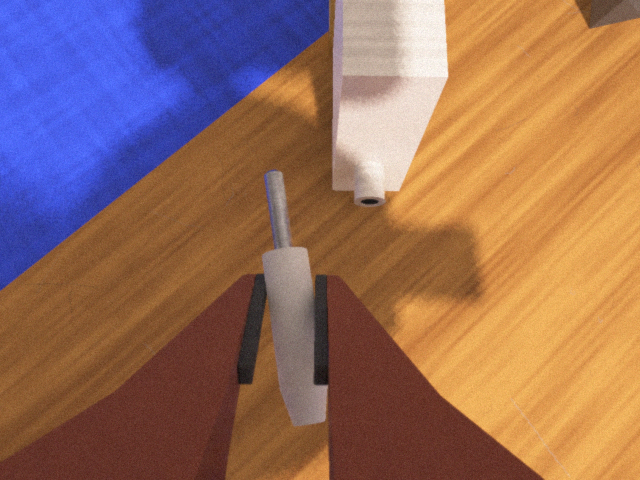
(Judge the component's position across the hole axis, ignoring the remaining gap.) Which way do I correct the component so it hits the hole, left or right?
right
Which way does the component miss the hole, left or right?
left
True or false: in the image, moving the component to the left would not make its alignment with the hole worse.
False
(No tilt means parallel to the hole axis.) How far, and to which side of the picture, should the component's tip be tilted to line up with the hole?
9.6° to the right
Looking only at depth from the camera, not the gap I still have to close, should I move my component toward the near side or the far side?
Toward the far side.
